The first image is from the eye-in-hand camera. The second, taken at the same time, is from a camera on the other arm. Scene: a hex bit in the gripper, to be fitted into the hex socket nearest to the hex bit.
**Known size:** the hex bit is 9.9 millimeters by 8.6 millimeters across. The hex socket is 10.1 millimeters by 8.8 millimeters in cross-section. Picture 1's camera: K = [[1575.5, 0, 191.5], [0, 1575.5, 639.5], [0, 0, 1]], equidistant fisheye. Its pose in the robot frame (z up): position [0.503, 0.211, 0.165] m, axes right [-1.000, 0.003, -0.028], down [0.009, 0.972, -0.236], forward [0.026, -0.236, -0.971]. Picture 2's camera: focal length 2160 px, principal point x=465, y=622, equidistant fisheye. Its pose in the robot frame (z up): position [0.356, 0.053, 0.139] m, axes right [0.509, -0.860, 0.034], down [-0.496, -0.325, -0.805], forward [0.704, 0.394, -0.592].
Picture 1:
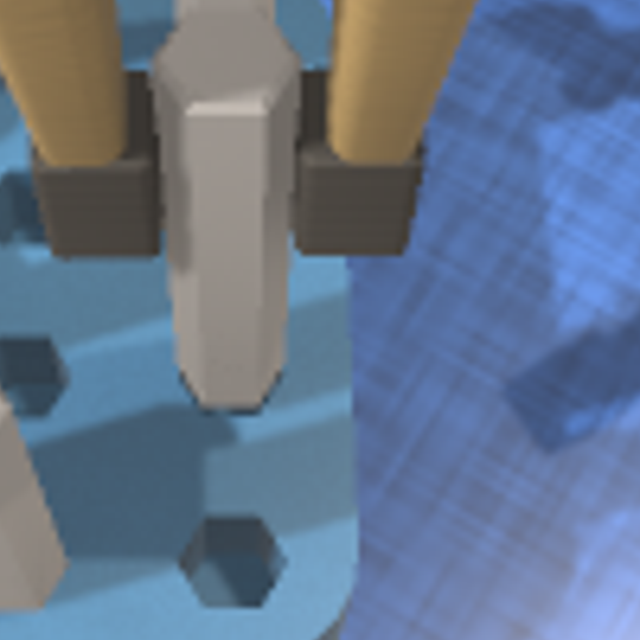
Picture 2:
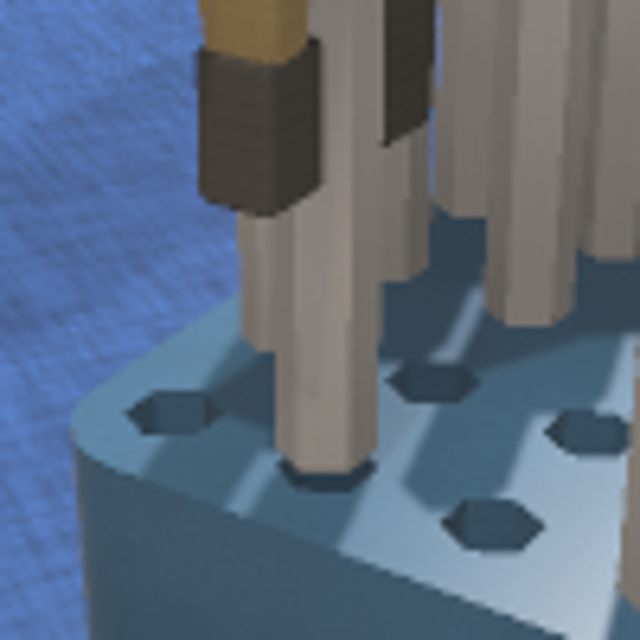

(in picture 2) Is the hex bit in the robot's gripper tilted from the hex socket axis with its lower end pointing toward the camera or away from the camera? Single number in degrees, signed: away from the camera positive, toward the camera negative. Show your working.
If it were straight, the hex bit would be seen about 58° from end-on
It's seen about 58° from end-on
Its top leans 58 - 58 = 0°
So: 0
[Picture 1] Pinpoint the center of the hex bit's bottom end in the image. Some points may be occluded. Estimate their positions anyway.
x=230, y=367
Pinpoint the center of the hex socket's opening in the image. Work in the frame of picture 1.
x=230, y=373
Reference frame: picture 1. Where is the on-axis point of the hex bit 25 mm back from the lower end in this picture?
x=228, y=241
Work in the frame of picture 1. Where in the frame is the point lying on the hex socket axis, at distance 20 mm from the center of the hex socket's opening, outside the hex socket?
x=229, y=278
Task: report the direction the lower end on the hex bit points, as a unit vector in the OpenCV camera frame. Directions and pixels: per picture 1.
[0.03, 0.24, 0.97]
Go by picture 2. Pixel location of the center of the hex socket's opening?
x=326, y=466
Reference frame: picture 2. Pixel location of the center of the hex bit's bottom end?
x=326, y=452
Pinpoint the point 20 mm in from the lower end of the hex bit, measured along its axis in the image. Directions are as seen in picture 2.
x=326, y=266
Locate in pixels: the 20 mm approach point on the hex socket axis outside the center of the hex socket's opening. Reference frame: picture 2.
x=326, y=282
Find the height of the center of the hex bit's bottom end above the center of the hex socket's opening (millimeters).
1.7
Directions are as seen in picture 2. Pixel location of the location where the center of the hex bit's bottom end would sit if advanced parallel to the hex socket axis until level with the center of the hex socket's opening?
x=326, y=466
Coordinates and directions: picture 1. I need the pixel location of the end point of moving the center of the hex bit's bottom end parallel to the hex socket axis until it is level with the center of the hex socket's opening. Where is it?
x=230, y=374
